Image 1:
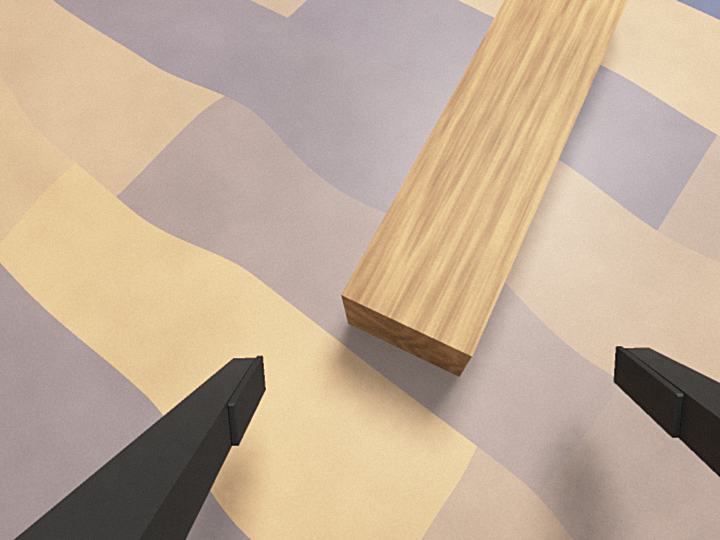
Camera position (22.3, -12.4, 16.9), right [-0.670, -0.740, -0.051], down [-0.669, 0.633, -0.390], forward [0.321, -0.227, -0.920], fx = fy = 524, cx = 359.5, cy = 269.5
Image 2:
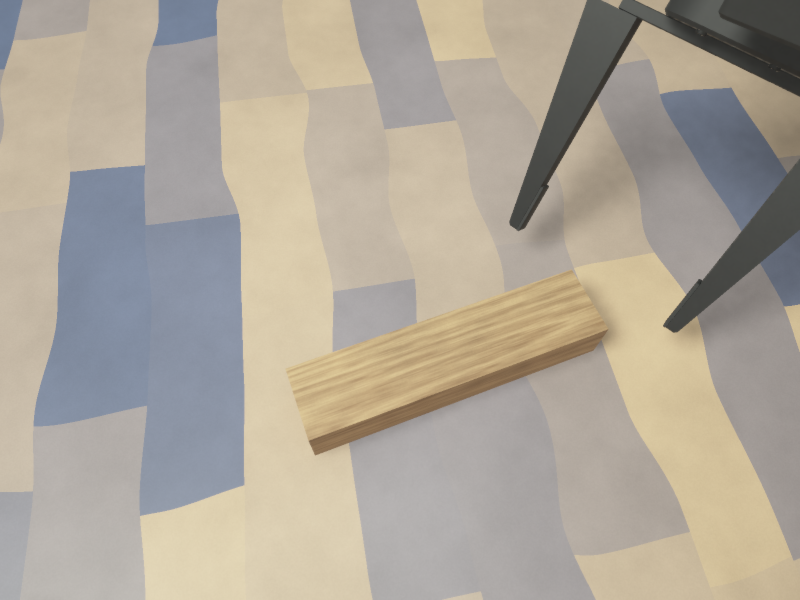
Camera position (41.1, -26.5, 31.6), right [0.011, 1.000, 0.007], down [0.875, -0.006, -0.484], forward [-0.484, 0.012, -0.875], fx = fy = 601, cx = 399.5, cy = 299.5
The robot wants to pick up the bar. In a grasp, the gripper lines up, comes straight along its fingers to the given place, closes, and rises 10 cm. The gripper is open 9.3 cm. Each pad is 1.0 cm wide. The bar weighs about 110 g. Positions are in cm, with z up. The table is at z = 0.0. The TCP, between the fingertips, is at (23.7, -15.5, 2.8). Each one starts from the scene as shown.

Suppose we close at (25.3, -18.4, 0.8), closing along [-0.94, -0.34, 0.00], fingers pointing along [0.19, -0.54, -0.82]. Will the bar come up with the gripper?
Yes

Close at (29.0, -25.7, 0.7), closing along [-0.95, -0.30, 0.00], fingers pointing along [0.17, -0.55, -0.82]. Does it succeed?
Yes

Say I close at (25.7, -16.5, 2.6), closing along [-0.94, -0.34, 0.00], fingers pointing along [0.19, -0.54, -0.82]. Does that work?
Yes.

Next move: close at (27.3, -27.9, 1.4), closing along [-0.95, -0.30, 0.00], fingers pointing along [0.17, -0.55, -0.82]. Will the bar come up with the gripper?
Yes.

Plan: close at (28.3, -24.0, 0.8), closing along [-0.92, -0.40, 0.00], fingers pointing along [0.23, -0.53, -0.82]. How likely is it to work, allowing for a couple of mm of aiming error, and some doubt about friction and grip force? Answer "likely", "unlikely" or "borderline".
likely

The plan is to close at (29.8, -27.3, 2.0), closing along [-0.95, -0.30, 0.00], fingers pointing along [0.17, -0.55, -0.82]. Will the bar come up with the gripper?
Yes.

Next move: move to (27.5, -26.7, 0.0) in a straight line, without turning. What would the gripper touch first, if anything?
The bar
